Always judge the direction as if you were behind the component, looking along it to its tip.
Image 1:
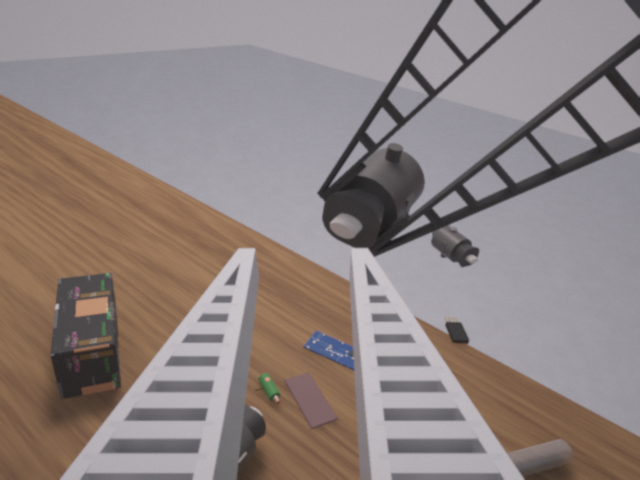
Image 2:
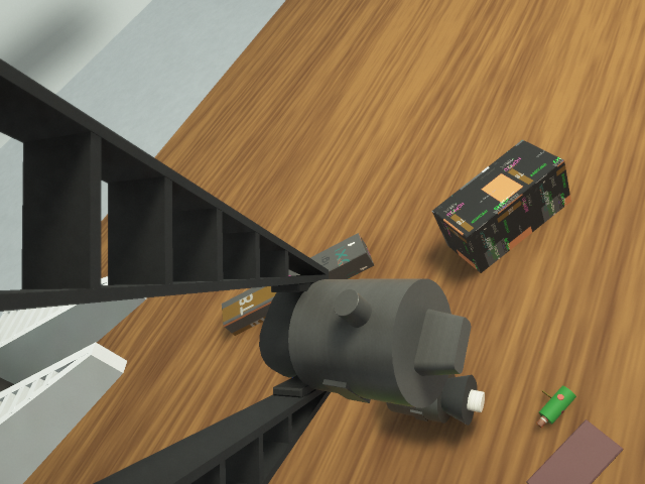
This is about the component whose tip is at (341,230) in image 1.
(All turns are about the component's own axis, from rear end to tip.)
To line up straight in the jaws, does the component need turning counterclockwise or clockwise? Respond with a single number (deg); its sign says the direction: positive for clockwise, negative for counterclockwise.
-30
